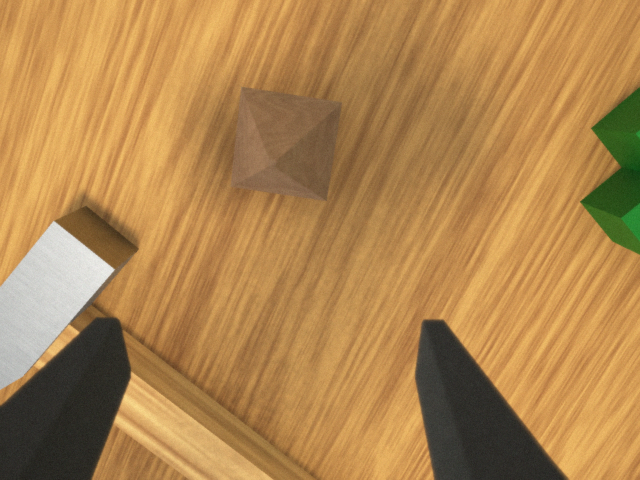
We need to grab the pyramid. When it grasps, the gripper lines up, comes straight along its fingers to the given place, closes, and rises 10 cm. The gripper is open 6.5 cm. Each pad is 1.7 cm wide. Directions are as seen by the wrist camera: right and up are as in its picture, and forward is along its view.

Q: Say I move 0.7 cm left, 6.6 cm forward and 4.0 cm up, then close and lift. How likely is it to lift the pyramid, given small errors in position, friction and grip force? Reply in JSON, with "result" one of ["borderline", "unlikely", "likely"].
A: {"result": "borderline"}

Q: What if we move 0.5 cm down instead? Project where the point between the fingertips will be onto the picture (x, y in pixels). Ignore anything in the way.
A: (272, 369)

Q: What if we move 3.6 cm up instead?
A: (272, 182)
